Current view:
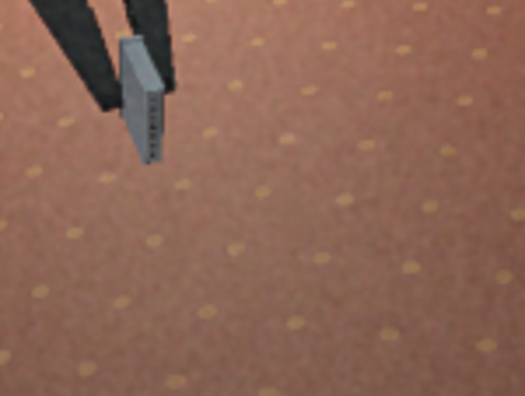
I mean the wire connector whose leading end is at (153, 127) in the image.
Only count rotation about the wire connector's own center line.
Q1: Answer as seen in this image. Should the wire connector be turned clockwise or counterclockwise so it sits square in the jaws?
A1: counterclockwise

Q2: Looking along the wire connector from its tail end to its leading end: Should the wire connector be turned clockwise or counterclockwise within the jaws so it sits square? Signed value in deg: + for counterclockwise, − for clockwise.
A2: -12.3
